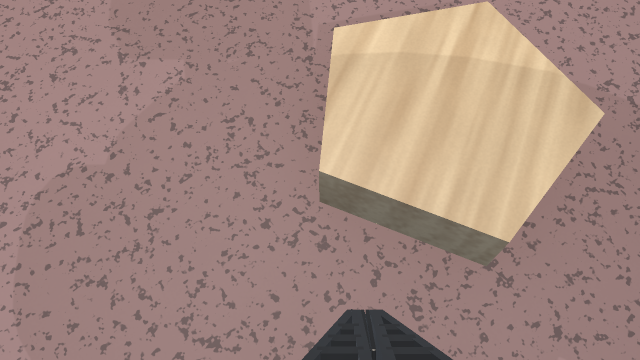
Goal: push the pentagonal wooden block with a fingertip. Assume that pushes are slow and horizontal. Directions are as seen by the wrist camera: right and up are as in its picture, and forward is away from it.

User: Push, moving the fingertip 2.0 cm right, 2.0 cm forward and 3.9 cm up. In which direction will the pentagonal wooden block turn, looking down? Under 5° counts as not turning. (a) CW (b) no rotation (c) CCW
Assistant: b

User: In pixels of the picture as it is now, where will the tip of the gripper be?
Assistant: (429, 176)
